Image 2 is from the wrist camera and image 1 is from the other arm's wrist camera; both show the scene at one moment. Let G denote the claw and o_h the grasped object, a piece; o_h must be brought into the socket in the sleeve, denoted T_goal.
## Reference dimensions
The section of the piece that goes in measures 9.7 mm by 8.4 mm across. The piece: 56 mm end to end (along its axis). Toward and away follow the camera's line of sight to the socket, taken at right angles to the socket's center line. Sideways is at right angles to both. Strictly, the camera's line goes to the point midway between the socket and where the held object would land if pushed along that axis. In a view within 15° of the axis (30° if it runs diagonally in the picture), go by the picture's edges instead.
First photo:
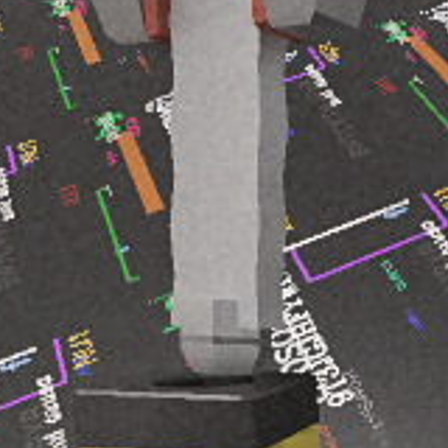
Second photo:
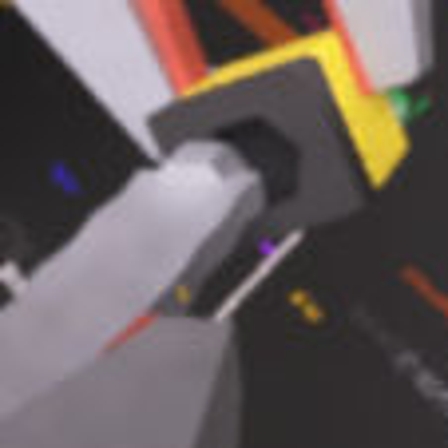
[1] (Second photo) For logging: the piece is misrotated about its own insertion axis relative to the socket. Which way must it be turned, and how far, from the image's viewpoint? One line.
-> counterclockwise 20 degrees
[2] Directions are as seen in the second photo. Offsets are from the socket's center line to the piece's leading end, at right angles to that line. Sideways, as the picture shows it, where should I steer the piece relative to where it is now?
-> Further right
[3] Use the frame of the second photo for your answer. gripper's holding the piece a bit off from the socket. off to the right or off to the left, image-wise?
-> to the left
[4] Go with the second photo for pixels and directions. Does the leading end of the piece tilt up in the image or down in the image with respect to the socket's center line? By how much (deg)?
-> 6 degrees up
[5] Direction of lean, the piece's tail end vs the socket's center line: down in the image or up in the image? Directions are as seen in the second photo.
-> Down
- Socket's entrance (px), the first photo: x=203, y=380
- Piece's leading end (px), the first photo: x=227, y=373
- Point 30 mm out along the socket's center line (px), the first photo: x=185, y=111
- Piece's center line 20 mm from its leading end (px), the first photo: x=228, y=196
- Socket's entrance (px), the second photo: x=254, y=164
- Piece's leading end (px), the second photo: x=219, y=168
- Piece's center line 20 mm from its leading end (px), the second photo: x=148, y=249
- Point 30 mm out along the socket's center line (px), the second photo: x=137, y=267
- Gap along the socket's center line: 1 mm
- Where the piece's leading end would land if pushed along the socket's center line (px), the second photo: x=223, y=165
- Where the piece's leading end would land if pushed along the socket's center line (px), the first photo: x=227, y=382
